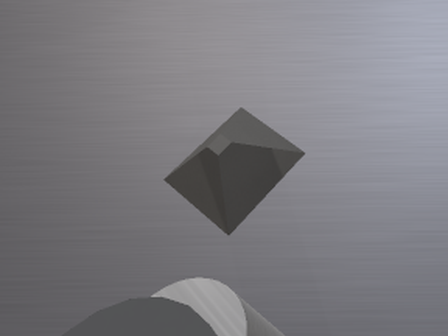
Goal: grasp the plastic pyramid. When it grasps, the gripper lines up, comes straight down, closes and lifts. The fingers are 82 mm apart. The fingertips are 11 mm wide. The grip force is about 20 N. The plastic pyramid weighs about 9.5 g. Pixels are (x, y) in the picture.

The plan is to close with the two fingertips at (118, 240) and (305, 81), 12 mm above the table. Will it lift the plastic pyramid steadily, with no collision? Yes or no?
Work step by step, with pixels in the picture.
Way in: clear.
The fingers overlap it by 5 mm from their tips.
They meet a corner or a slope.
That's too steep for friction to hold.
Answer: No
